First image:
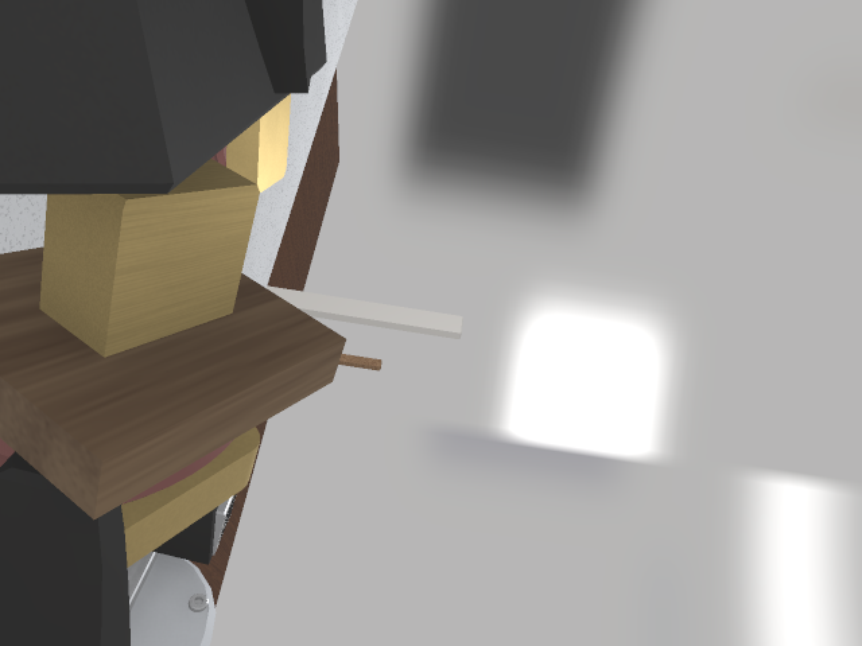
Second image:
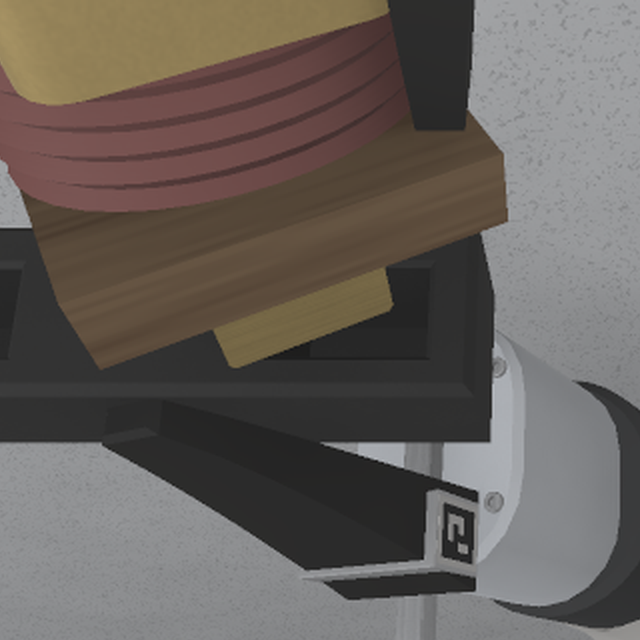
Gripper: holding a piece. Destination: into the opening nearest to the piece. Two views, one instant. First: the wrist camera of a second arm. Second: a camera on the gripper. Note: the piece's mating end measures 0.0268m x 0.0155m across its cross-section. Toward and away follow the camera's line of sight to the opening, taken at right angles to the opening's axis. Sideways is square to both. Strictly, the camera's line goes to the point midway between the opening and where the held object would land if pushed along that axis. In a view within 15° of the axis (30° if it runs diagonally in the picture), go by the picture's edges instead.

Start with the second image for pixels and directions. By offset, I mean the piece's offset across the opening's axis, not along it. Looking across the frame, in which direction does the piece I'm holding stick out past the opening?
To the left.
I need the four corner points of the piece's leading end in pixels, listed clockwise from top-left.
[207, 307], [355, 255], [389, 310], [235, 368]
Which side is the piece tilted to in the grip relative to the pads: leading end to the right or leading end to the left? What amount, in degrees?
0 degrees
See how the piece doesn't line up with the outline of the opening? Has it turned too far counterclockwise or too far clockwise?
counterclockwise
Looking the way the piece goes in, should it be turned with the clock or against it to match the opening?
With it
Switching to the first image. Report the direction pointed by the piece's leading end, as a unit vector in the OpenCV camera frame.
[0.33, -0.83, -0.44]
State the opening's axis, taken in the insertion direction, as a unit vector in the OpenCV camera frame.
[0.00, -0.88, -0.48]
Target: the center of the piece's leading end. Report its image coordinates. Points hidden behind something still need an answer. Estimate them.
[165, 171]
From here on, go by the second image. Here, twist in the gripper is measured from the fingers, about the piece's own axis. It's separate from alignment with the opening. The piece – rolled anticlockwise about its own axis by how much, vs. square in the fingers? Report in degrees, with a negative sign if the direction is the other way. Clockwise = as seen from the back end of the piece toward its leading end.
29
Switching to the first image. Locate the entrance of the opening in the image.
[128, 152]
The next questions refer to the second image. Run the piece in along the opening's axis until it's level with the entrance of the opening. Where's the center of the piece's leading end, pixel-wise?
[306, 320]
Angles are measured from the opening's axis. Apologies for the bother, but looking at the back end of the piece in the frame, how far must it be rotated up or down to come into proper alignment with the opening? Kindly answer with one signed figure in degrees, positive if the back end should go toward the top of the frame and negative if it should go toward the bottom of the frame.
-20°
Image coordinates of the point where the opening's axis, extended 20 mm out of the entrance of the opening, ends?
[311, 251]
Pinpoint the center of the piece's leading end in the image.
[298, 309]
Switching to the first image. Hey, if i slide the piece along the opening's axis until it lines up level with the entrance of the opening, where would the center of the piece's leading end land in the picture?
[159, 142]
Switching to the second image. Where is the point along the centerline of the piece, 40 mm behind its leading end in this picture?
[221, 84]
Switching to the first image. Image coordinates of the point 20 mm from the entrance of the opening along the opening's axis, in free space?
[158, 278]
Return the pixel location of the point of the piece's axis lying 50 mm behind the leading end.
[127, 416]
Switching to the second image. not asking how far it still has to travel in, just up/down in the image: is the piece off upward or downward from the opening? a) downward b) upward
a
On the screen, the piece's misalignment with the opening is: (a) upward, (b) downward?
(b) downward
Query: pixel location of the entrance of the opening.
[345, 309]
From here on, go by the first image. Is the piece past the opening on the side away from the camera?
Yes
